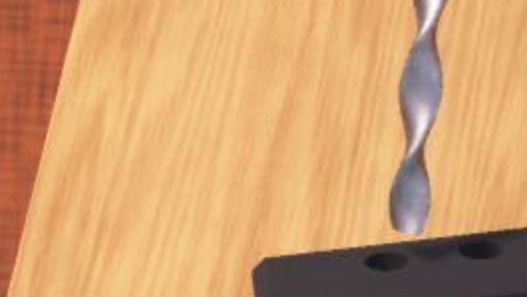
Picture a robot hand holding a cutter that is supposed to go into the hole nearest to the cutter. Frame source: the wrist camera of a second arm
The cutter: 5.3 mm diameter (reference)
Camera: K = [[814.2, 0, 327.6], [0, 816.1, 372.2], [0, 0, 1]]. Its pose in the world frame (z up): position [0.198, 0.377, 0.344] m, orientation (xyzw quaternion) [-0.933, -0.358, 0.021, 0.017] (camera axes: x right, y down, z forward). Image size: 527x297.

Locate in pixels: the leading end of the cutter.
[406, 231]
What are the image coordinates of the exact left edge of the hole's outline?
[364, 261]
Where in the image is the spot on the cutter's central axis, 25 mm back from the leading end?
[427, 17]
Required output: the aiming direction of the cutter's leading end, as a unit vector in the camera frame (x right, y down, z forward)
[-0.07, 0.93, 0.35]
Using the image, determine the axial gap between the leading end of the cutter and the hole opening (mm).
3.6 mm
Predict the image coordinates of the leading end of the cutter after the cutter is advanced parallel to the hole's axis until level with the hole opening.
[406, 257]
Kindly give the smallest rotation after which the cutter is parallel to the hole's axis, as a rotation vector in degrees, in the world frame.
[11, 5, 6]
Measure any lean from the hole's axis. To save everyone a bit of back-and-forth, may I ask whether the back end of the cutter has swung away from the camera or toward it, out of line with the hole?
Away
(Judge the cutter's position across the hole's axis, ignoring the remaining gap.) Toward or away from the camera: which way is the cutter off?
Away from the camera
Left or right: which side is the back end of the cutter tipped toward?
Right
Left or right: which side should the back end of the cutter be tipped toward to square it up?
Left
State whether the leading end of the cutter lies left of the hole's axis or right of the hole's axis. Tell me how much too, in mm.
right, 2.6 mm
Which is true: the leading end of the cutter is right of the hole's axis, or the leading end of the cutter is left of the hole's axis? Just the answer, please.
right
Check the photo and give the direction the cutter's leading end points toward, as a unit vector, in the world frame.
[0.56, -0.73, -0.39]
